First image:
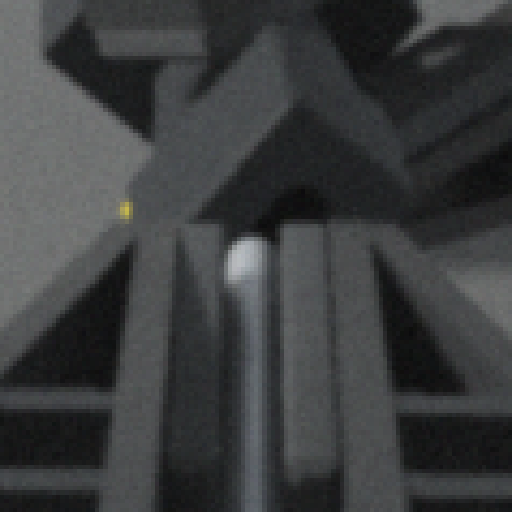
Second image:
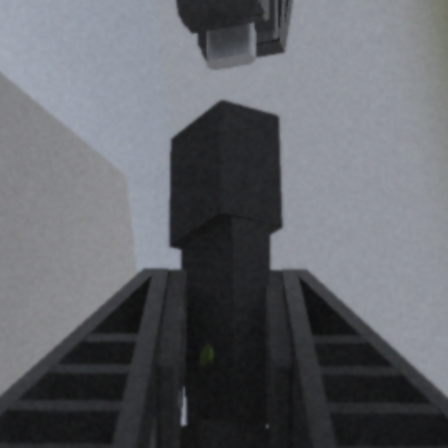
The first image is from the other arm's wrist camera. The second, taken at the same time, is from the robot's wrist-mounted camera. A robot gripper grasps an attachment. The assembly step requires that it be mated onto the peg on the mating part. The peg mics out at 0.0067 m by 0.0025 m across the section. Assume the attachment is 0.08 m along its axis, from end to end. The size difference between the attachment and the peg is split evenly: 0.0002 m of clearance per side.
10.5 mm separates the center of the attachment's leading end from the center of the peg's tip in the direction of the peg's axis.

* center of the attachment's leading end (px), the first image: (275, 241)
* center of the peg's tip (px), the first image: (253, 304)
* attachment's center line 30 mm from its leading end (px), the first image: (241, 79)
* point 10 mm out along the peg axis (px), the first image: (253, 234)
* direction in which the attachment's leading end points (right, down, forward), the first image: [0.00, 0.19, -0.98]
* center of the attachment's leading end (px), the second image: (223, 126)
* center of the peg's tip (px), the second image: (230, 62)
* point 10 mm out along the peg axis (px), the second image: (230, 127)
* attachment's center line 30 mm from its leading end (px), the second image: (225, 359)
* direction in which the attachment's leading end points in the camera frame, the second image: [0.00, -0.88, 0.48]
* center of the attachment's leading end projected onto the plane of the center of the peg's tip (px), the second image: (224, 58)
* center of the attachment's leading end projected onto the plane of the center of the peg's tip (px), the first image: (277, 314)
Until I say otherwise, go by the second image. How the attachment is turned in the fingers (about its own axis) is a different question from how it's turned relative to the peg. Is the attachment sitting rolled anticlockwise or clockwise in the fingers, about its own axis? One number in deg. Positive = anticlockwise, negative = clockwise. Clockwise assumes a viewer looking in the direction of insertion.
-31
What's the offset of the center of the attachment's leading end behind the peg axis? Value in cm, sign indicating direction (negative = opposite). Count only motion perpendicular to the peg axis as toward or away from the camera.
-0.1
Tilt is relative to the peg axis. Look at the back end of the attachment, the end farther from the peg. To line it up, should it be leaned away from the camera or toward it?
Toward it
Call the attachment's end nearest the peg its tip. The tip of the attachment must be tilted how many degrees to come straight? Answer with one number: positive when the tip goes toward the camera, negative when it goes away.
-4°
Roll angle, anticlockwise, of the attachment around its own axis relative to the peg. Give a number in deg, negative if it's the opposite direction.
41
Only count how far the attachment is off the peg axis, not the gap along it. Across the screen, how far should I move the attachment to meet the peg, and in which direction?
1 mm to the right
